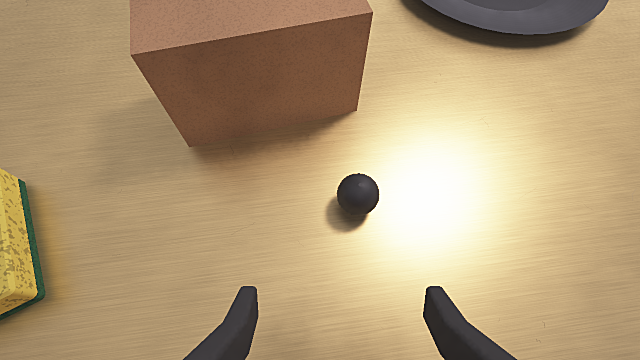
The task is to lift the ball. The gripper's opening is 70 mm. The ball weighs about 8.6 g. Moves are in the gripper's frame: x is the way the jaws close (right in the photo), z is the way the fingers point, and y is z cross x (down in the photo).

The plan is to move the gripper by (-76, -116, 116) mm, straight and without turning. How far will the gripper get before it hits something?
About 142 mm
